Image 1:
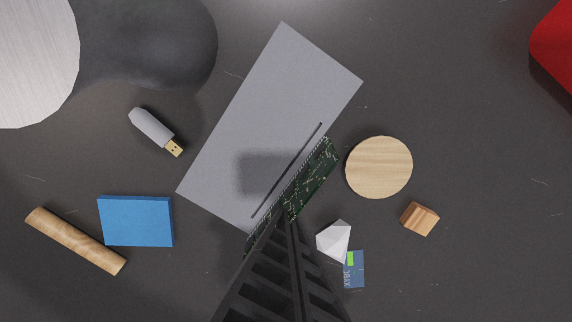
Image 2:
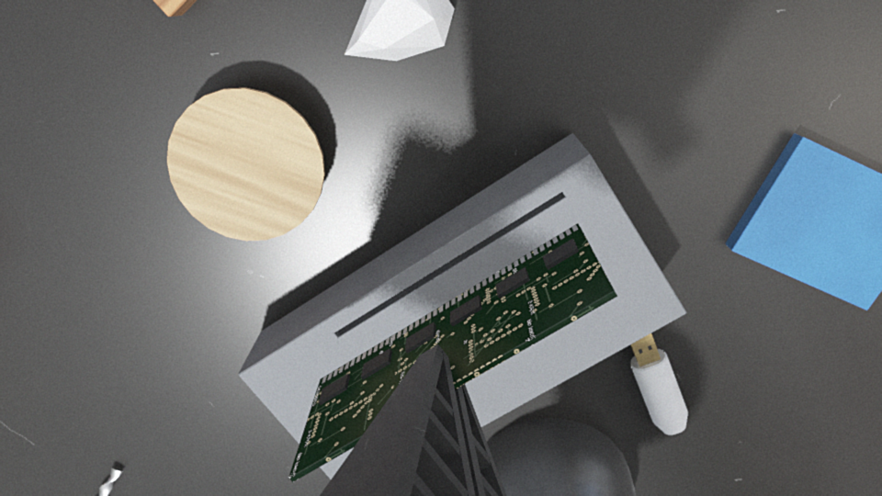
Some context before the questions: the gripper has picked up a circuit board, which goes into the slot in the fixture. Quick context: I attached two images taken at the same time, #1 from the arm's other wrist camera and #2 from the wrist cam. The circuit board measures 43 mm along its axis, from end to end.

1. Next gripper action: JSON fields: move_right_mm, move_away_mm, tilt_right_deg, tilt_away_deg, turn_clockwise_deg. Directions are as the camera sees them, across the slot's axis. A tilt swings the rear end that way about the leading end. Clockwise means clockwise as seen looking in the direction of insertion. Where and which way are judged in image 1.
{"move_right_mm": -0.1, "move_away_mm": 0.1, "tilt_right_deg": 0, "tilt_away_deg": 0, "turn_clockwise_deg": 0}
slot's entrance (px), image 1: (284,173)
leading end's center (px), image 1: (284,190)
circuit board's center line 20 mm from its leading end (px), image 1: (284,205)
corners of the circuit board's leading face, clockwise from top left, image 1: (323,136), (325,137), (250,238), (248,237)
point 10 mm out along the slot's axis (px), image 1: (284,178)
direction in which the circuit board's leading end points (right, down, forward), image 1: [-0.01, -0.34, 0.94]
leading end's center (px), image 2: (444,306)
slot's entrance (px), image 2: (445,267)
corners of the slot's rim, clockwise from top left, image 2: (338,330), (557,194), (561,200), (341,335)
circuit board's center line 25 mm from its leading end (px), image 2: (444,350)
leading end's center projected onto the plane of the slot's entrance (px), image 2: (445,267)
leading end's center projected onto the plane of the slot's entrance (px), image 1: (284,173)

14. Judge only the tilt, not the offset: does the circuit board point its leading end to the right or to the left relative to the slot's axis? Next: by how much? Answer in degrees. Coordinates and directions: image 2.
0 degrees
